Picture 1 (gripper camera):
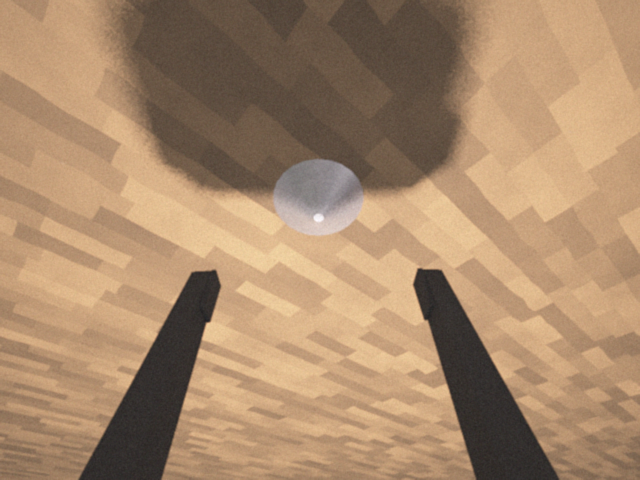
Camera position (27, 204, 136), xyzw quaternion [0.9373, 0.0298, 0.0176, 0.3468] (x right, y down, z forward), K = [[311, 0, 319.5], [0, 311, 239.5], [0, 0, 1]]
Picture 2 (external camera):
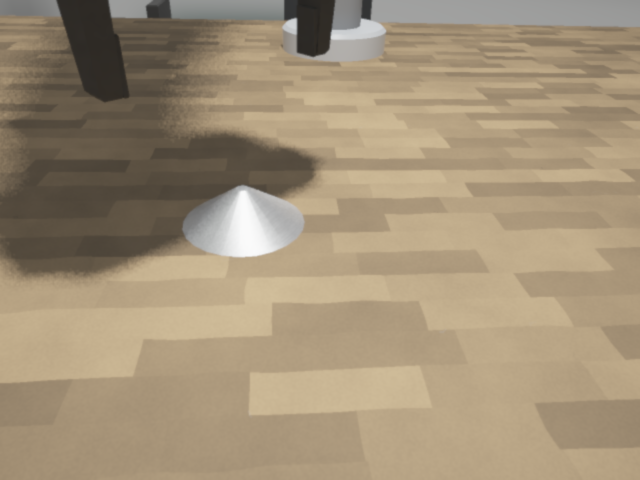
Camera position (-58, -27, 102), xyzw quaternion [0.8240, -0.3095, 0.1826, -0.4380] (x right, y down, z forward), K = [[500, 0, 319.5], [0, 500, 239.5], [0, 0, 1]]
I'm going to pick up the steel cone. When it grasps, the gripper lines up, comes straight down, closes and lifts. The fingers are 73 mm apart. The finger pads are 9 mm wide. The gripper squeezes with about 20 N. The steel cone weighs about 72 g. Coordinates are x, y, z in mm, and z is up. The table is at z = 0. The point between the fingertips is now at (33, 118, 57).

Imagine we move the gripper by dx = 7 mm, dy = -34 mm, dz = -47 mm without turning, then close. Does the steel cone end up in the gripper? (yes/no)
no

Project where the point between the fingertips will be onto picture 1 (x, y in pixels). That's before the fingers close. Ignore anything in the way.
(326, 257)

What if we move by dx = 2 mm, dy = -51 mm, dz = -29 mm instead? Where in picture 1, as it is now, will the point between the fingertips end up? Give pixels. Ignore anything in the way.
(314, 301)

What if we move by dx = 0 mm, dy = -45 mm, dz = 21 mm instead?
(310, 389)
